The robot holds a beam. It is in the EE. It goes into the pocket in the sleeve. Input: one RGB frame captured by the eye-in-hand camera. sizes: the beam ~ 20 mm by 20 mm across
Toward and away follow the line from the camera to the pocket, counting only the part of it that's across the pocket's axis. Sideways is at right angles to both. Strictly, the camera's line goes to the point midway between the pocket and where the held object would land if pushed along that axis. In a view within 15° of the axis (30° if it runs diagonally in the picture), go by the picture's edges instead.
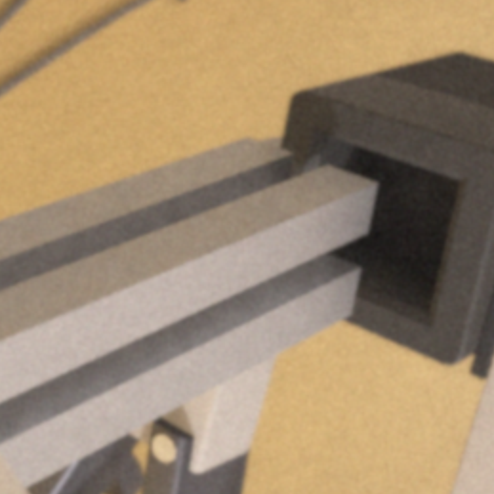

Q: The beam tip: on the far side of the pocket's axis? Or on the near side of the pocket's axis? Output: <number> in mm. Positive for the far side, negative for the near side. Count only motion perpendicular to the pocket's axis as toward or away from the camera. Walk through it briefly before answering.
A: Tip at x=298, y=224, pocket at x=371, y=224
Gap along the axis ≈ 10.0 mm
Pushed straight in, it lands at x=333, y=211
Its miss has a component of 28.3 px to the far side
Scale that way ≈ 6.2 px/mm
Offset = 28.3 / 6.2 = 4.6 mm
Answer: 4.6
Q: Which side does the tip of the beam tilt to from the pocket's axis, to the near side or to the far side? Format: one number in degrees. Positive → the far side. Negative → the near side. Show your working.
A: Tip at x=298, y=224
50 mm back along its center line: x=76, y=318
If it were straight, that would be at x=79, y=304
The difference has a component of 7.7 px to the far side
At about 6.28 px/mm, that's 7.7 / 6.28 = 1.2 mm
Its rear end leans asin(1.2 / 50) = 1° that way, so its tip points to the near side
Answer: -1
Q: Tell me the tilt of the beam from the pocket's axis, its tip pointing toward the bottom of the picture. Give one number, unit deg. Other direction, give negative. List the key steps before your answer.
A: Tip at x=298, y=224
50 mm back along its center line: x=76, y=318
If it were straight, that would be at x=79, y=304
The difference has a component of 12.0 px toward the bottom of the picture
At about 8.64 px/mm, that's 12.0 / 8.64 = 1.4 mm
Its rear end leans asin(1.4 / 50) = 2° that way, so its tip points toward the top of the picture
Answer: -2
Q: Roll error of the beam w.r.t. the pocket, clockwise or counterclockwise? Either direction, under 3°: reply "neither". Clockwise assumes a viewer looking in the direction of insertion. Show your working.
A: Across its tip, its midline runs from x=286, y=287 to x=310, y=159
Matched to the pocket, that would run from x=286, y=287 to x=310, y=159
So it's rolled about 0°
Answer: neither
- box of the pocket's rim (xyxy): [294, 136, 456, 316]
